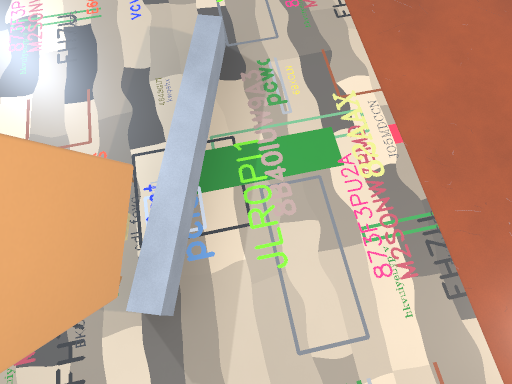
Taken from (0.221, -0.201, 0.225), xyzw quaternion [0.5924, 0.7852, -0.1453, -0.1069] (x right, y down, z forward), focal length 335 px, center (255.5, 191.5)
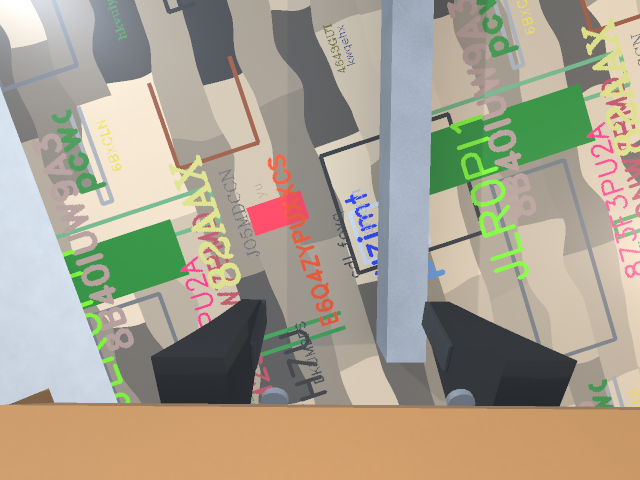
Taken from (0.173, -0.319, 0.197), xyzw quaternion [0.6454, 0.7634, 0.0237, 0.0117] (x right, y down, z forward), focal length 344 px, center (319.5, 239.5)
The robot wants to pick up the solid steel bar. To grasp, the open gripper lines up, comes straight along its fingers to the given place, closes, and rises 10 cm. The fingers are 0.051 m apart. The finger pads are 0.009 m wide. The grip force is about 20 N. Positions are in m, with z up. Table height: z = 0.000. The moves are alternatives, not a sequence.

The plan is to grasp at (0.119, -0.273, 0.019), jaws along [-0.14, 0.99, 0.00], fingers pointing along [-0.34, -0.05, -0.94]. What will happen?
It's held firmly, and lifts cleanly.

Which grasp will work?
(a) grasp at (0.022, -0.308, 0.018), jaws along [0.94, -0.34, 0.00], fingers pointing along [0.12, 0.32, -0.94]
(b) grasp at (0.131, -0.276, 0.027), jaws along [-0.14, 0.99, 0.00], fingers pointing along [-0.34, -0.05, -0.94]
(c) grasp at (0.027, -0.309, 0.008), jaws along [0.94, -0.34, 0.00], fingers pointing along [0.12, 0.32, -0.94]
(b)

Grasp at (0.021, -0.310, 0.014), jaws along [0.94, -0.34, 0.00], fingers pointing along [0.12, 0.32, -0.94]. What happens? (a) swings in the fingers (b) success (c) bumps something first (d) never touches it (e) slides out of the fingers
e
